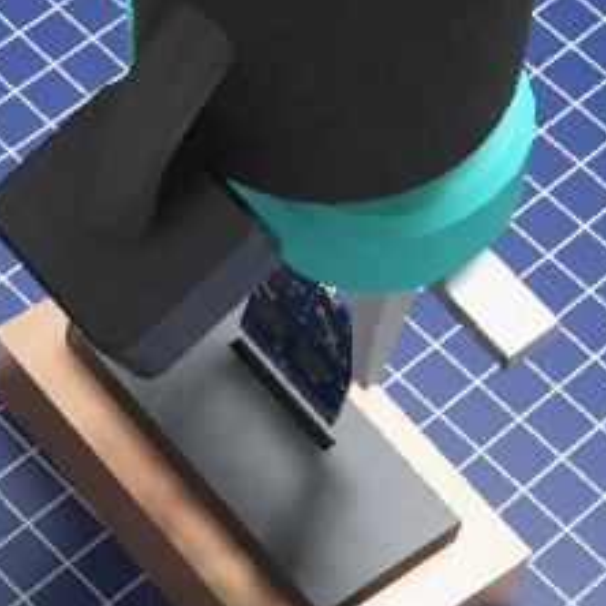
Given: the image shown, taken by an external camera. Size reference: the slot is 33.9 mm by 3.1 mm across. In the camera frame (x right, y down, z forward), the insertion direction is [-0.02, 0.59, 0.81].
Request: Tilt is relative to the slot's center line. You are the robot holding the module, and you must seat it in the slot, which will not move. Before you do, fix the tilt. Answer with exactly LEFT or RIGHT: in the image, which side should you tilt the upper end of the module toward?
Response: LEFT
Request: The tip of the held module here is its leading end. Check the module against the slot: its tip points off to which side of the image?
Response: Left
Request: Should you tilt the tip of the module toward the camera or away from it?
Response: away
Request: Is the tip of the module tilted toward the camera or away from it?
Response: toward
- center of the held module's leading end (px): (285, 375)
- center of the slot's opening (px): (281, 393)
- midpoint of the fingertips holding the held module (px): (308, 319)
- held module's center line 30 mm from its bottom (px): (318, 293)
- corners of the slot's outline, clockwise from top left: (229, 344), (239, 338), (334, 443), (324, 450)
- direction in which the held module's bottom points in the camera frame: [-0.14, 0.66, 0.74]
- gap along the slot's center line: 8.0 mm
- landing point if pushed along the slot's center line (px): (281, 393)
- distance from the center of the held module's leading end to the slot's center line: 0.0 mm
